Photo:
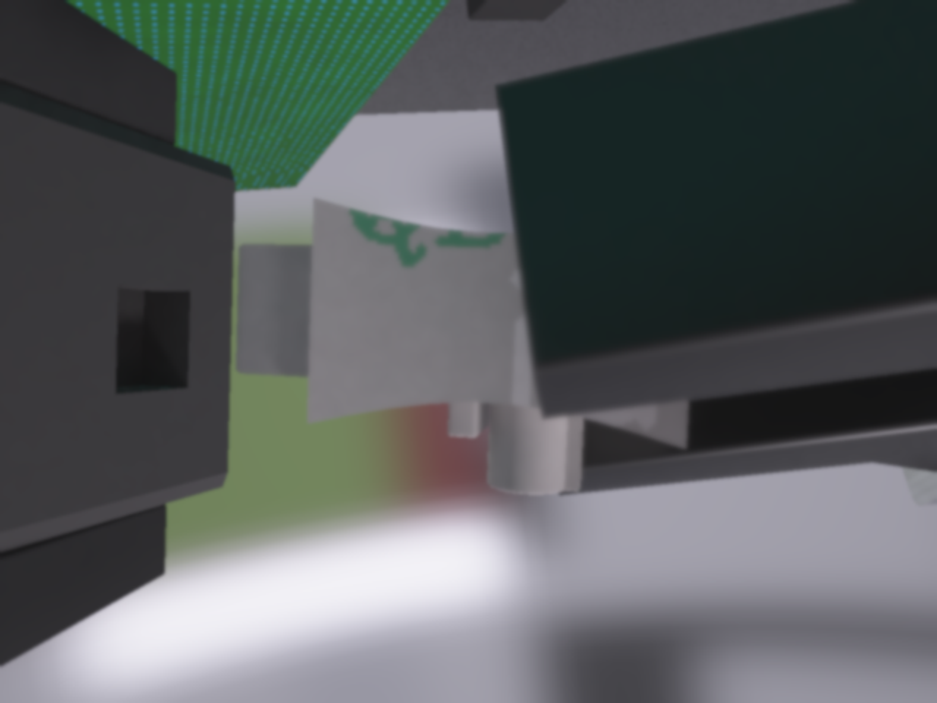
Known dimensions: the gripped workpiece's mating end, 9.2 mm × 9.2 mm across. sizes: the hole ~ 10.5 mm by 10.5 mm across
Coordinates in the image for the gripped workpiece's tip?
(264, 309)
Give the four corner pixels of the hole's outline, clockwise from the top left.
(117, 283), (190, 290), (188, 388), (115, 394)
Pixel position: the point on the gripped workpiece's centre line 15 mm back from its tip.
(456, 316)
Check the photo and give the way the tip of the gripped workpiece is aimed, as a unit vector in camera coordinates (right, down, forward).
[-0.98, -0.05, 0.18]
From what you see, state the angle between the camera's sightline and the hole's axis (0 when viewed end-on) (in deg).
50°
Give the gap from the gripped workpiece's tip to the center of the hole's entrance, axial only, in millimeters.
20.9 mm
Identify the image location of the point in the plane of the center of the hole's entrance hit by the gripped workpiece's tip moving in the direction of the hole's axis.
(51, 304)
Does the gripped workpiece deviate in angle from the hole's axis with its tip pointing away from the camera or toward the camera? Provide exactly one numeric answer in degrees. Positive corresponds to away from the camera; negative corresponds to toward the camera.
-7
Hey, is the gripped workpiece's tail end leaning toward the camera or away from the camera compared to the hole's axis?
Away
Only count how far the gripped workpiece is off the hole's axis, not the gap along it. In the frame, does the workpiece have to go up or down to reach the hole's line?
It has to go down in the frame.
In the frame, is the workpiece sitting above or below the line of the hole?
Above
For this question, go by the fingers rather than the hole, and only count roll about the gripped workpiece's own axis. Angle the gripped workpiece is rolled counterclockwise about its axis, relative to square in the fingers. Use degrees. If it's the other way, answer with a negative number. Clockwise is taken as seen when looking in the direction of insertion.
24
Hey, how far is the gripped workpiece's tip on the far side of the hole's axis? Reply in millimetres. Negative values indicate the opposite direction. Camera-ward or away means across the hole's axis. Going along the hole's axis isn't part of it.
-12.7
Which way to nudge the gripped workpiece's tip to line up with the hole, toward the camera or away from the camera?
Away
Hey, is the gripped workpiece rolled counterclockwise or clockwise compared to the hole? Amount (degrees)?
Counterclockwise, 1°
